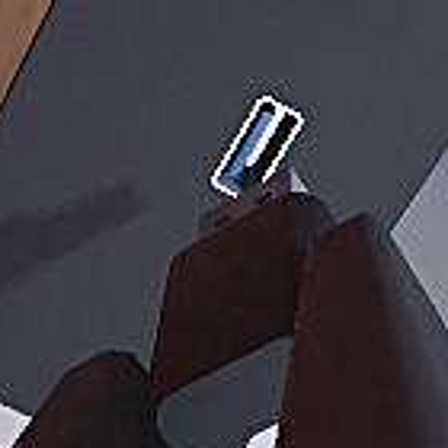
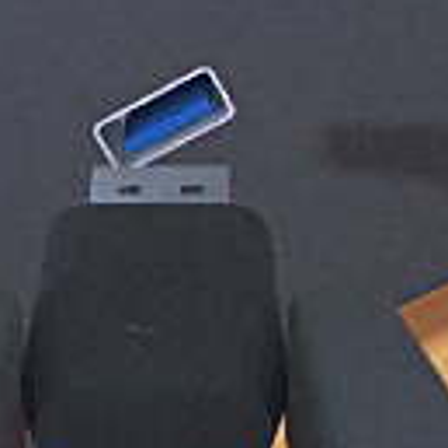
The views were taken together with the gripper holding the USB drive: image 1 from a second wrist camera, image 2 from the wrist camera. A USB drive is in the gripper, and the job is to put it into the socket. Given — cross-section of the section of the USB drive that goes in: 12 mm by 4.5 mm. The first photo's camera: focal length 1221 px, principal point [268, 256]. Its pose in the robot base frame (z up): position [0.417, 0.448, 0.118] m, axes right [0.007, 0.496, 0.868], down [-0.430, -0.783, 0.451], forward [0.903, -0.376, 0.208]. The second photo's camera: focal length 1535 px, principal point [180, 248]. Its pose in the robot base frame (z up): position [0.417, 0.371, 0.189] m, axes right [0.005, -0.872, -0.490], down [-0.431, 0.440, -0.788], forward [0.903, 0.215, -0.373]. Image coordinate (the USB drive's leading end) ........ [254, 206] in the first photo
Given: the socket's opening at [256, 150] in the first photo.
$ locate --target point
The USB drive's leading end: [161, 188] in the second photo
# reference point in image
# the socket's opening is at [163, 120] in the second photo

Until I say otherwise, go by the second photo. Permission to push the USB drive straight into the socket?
No. Twist the USB drive 29 degrees counterclockwise, as seen from its rear end. Then push it straight in.
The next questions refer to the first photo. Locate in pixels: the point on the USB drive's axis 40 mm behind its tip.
[244, 396]
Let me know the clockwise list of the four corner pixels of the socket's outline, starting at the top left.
[263, 98], [300, 118], [250, 201], [214, 182]
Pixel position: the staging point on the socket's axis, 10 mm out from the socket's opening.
[255, 180]
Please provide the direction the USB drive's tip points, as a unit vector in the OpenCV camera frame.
[0.01, -0.43, 0.90]
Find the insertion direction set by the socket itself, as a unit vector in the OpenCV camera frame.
[0.01, -0.43, 0.90]
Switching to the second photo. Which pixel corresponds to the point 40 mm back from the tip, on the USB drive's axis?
[153, 432]
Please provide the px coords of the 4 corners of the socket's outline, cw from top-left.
[95, 128], [206, 69], [232, 112], [121, 171]
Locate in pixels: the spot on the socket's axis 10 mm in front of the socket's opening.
[162, 159]
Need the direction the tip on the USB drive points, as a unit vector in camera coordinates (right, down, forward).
[0.00, -0.43, 0.90]
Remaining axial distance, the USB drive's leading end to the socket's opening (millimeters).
17.2 mm
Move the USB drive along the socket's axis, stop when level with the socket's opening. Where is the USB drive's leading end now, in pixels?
[164, 119]
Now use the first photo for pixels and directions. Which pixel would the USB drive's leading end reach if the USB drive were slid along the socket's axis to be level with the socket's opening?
[257, 152]
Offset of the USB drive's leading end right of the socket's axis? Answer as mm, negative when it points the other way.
+0.1
